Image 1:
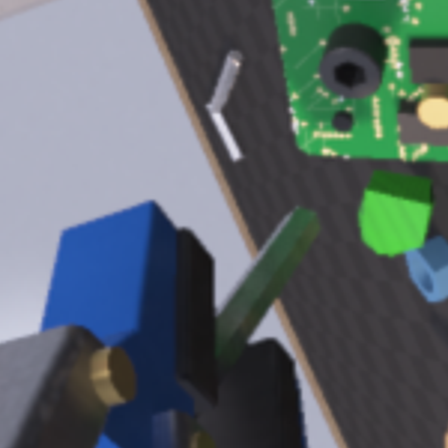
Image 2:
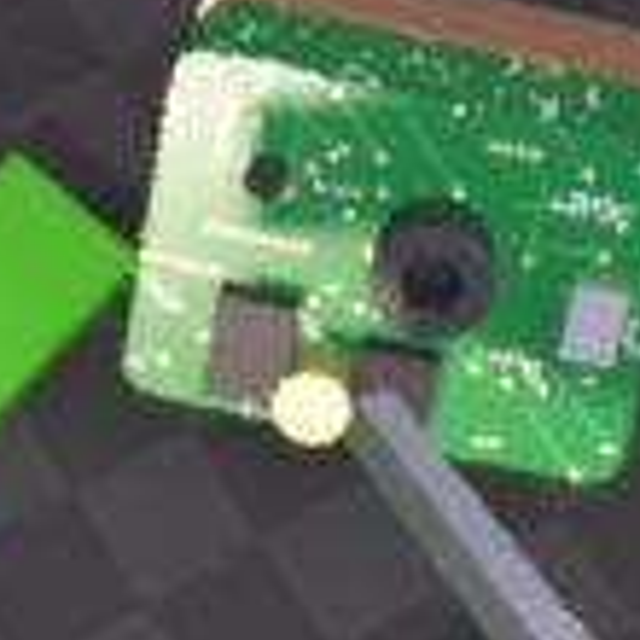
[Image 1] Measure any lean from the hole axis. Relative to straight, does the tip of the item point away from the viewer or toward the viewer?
away
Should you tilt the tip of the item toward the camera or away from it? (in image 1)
toward
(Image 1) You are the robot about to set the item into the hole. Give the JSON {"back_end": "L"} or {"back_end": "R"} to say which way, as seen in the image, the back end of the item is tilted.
{"back_end": "L"}
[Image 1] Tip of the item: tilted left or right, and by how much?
Right by 7°
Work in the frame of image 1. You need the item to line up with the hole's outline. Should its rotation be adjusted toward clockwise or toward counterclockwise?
It should be adjusted toward clockwise.
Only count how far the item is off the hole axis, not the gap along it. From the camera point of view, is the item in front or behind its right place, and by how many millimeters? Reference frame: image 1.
Behind, 4.7 mm
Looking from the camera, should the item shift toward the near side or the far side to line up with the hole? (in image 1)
Near side
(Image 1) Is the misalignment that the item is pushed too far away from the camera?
Yes
